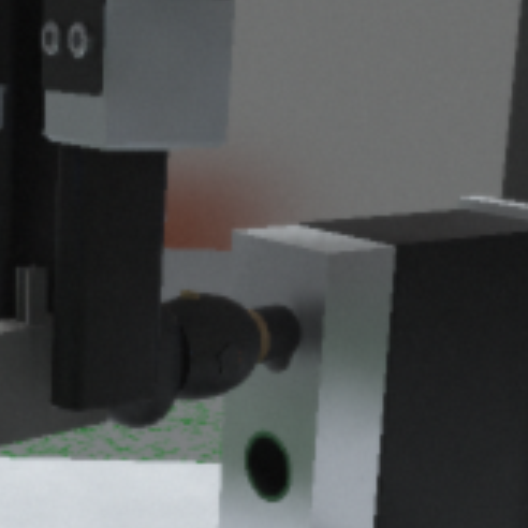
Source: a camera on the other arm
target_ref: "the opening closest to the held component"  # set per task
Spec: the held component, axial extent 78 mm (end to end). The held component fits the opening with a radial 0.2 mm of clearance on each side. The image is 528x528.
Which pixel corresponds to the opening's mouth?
(274, 345)
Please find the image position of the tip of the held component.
(281, 331)
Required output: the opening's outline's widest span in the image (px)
55 px
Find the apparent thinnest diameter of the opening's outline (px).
35 px
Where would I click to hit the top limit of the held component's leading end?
(277, 305)
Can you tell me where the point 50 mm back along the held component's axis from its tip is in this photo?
(97, 365)
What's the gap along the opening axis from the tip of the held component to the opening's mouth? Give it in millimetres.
3 mm
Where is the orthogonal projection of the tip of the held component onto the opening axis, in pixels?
(265, 347)
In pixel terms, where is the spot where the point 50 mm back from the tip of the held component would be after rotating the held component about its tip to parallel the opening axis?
(83, 360)
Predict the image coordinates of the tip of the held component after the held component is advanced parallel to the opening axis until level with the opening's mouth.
(291, 329)
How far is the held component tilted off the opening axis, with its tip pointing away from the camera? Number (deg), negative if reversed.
5
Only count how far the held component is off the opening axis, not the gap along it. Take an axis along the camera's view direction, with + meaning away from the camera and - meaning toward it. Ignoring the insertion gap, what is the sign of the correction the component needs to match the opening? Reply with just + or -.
+
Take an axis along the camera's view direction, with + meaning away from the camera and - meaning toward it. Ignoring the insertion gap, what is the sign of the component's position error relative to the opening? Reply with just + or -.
-
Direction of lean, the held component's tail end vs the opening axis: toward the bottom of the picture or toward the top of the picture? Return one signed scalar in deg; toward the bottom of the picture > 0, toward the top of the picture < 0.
2
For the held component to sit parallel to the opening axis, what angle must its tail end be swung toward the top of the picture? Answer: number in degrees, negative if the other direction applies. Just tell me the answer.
2
